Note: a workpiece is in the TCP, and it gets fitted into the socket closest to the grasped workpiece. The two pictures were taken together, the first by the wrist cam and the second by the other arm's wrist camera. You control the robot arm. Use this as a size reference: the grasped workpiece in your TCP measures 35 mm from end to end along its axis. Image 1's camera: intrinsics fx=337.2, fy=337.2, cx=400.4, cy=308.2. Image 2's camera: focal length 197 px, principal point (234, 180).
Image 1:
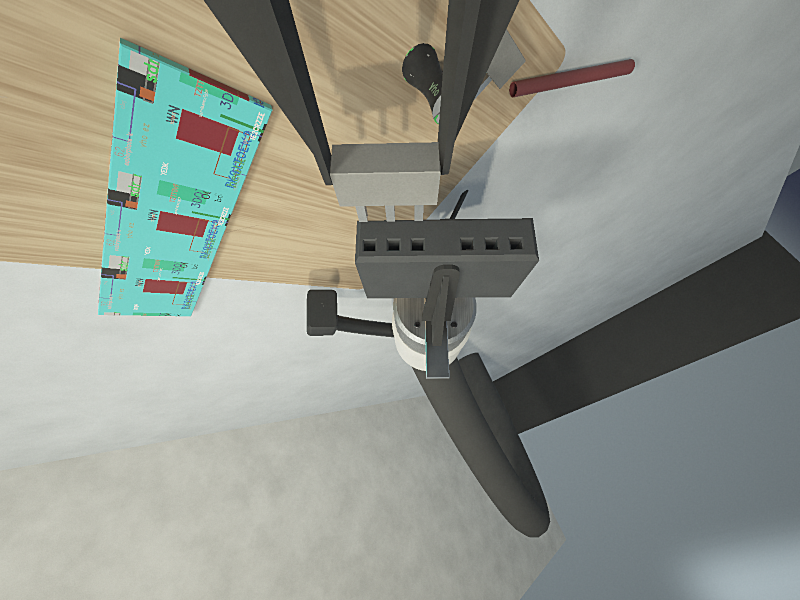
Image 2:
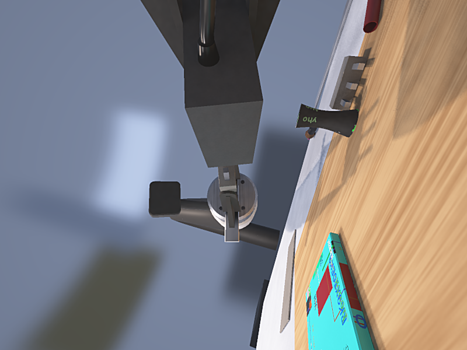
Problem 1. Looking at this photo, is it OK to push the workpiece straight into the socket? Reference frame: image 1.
Yes. It's lined up and straight, so guide it straight in.
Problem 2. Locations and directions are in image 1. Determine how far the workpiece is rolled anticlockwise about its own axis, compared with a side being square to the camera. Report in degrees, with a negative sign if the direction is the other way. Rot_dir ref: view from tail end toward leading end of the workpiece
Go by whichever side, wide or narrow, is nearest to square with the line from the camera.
-6
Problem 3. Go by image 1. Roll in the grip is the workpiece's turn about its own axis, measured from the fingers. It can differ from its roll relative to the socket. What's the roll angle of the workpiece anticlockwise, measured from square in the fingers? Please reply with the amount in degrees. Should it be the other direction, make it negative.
-5
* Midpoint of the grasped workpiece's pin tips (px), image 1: (391, 217)
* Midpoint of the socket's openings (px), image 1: (393, 244)
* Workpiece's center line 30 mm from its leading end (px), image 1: (386, 168)
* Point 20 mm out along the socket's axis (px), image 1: (391, 221)
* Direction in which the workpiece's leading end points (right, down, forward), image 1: [0.03, 0.33, 0.94]
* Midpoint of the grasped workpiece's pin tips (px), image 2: (224, 154)
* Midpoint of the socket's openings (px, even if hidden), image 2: (221, 137)
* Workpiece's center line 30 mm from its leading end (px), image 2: (226, 169)
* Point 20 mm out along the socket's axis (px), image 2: (223, 152)
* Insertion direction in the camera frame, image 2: [-0.02, -0.31, -0.95]
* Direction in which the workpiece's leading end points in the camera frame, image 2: [-0.02, -0.32, -0.95]
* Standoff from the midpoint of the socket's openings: 22.5 mm
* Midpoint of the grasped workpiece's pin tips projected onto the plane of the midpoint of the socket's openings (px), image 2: (221, 137)
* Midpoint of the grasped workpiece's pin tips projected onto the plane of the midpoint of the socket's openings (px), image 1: (393, 244)
